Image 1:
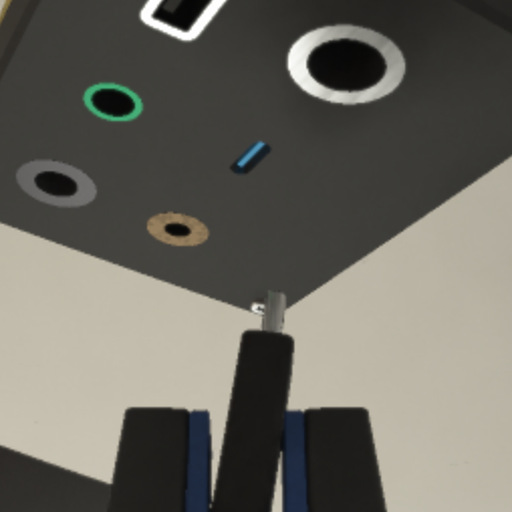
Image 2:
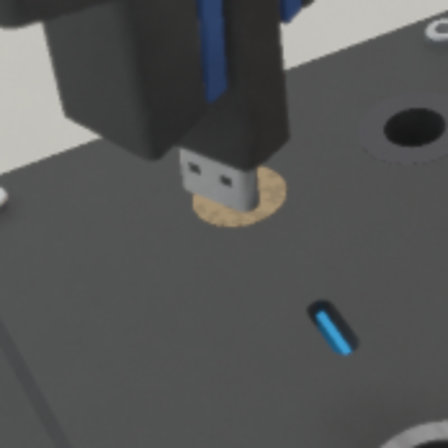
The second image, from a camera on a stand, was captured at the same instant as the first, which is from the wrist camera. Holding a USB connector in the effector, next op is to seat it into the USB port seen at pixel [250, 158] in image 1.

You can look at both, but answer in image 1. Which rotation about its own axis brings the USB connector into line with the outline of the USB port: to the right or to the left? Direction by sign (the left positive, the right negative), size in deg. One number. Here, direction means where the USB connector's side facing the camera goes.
-29
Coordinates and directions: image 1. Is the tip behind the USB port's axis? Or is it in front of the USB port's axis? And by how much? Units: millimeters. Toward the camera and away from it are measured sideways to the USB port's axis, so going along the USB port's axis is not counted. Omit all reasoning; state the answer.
6 mm behind
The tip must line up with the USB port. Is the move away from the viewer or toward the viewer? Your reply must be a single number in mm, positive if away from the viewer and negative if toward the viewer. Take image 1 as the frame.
-6
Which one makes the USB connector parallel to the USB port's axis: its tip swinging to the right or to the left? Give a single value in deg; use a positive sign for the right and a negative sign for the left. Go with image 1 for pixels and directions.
-2
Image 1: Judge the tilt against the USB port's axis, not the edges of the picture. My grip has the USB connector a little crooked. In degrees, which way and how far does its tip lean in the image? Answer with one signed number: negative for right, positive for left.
-2°
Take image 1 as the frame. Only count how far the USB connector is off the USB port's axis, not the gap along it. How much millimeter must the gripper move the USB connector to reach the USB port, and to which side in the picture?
6 mm to the left
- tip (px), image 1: [275, 305]
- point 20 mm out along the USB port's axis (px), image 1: [232, 290]
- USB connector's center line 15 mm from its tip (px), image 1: [258, 411]
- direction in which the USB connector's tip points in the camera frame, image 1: [0.15, -0.83, 0.53]
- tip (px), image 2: [221, 195]
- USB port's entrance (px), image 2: [332, 326]
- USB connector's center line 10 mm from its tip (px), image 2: [212, 109]
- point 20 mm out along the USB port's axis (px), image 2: [311, 168]
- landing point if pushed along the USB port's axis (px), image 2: [245, 339]
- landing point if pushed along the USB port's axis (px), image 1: [288, 189]
